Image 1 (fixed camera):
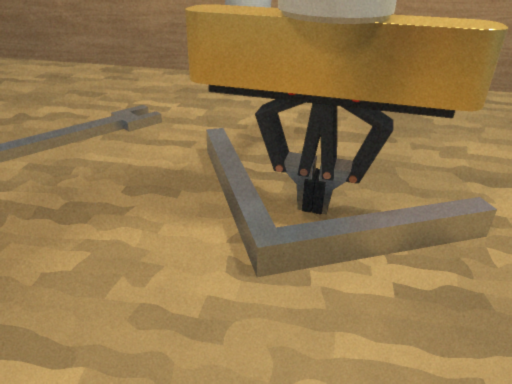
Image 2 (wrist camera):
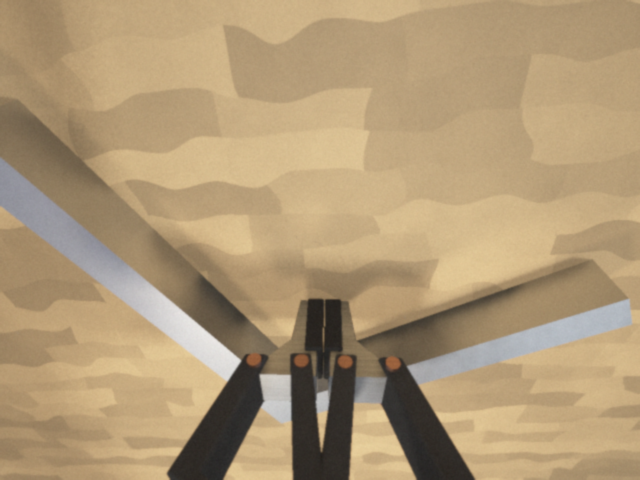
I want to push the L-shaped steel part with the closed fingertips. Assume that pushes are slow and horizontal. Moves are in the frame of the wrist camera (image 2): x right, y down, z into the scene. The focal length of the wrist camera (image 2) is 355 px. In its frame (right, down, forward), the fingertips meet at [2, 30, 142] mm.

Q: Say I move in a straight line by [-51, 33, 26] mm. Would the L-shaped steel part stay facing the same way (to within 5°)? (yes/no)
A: yes
